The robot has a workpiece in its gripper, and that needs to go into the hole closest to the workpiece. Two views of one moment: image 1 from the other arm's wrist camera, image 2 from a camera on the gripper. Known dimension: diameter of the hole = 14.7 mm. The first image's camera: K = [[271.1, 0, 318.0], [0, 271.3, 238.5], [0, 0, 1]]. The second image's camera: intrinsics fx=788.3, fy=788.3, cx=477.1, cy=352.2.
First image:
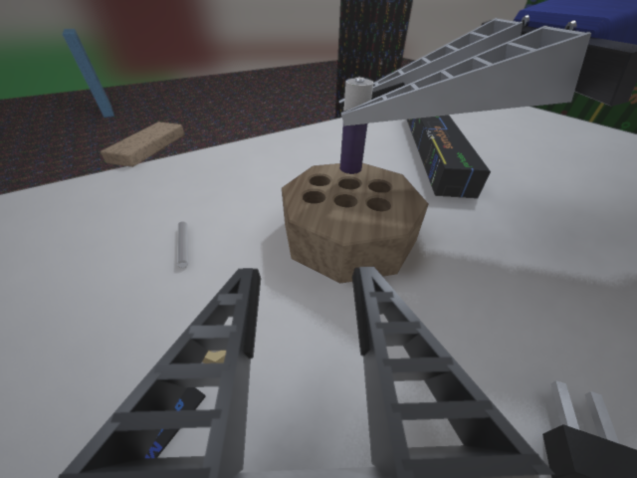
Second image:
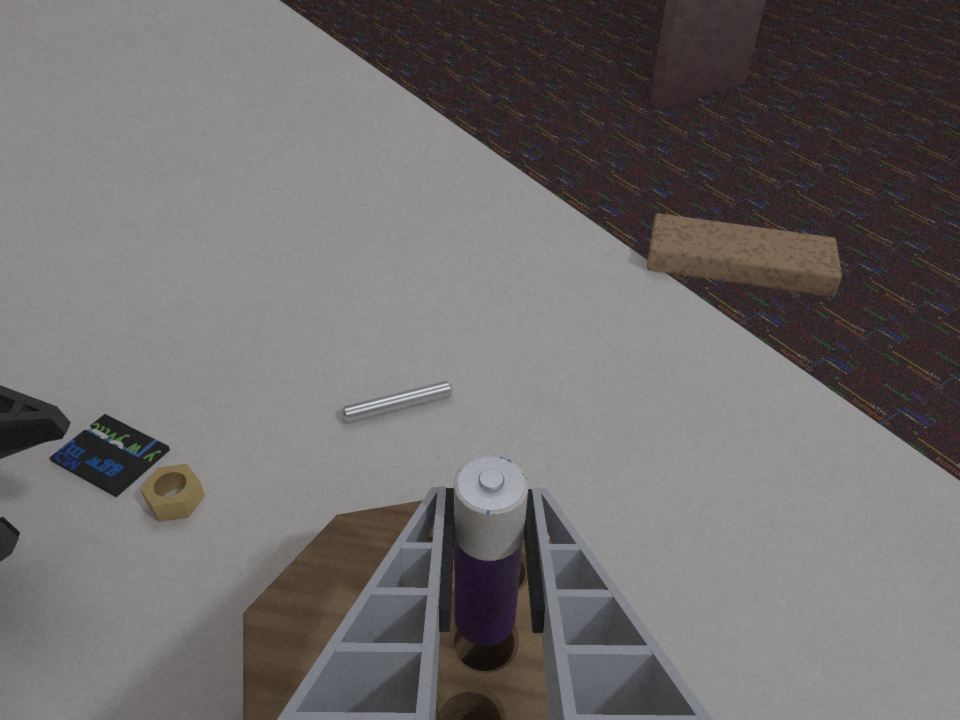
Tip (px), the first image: (350, 169)
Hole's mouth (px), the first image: (349, 182)
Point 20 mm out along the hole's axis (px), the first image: (352, 154)
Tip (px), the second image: (484, 617)
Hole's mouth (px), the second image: (484, 639)
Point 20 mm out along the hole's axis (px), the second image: (485, 594)
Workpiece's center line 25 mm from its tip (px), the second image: (487, 556)
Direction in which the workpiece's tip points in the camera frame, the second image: [-0.02, 0.74, 0.67]
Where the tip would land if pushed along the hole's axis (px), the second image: (484, 639)
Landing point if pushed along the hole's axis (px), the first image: (349, 182)
